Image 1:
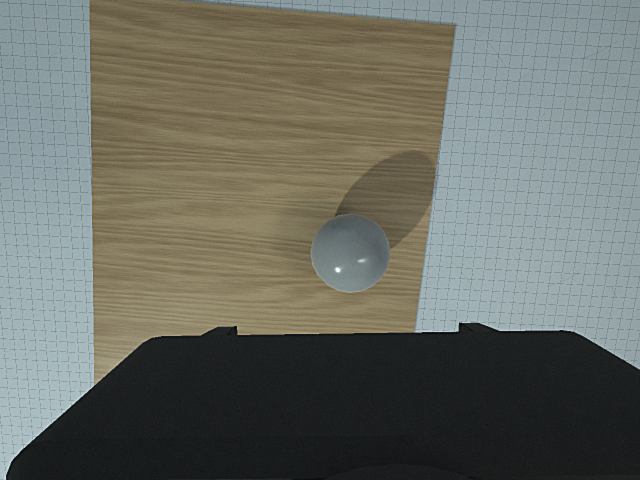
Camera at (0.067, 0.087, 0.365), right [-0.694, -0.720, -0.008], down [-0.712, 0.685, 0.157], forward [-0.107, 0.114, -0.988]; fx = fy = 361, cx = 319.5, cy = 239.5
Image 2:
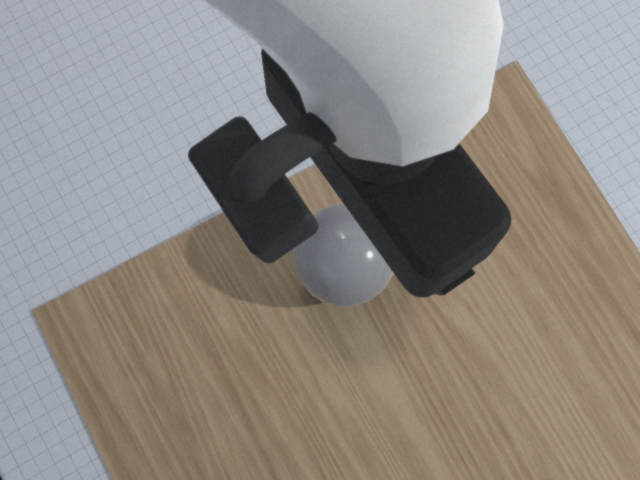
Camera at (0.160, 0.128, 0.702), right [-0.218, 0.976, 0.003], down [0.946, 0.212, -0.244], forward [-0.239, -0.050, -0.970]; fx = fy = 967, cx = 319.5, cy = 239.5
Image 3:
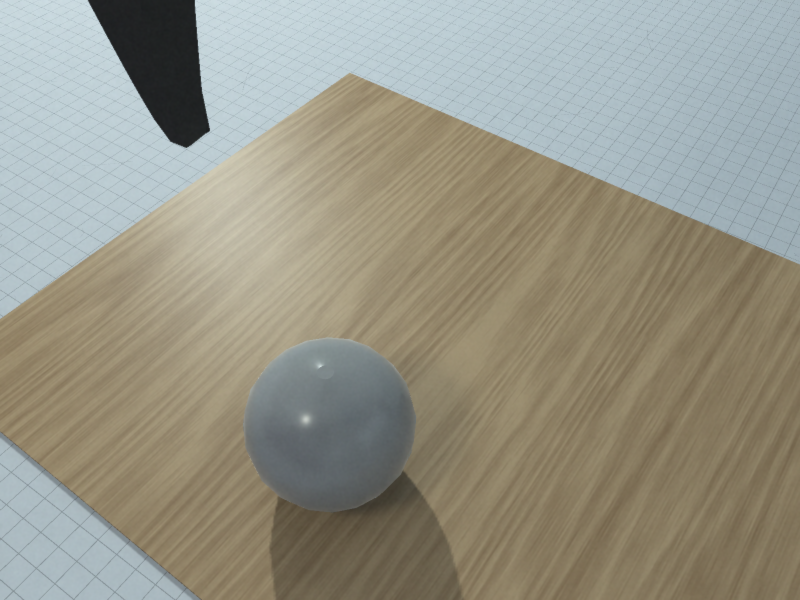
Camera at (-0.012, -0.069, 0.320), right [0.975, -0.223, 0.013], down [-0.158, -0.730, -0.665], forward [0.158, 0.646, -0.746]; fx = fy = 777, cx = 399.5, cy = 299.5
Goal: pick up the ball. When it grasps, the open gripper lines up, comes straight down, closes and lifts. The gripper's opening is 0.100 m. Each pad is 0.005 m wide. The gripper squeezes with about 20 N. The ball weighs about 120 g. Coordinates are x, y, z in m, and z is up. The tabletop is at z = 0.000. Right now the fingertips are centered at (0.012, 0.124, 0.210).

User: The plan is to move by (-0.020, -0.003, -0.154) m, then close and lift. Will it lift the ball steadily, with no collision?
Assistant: No

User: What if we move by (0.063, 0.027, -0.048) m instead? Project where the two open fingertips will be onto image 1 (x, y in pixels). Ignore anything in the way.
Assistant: (146, 252) and (320, 249)

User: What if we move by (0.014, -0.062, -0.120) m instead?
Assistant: (317, 200) and (449, 198)

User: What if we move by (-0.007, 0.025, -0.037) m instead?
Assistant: (230, 341) and (407, 339)

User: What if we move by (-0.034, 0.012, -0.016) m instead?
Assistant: (276, 379) and (472, 376)

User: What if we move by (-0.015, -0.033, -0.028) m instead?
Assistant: (314, 287) and (505, 284)

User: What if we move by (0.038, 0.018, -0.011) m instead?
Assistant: (159, 291) and (368, 287)

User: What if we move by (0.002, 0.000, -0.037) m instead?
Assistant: (250, 300) and (430, 298)

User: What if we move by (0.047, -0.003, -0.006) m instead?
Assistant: (171, 250) and (391, 246)
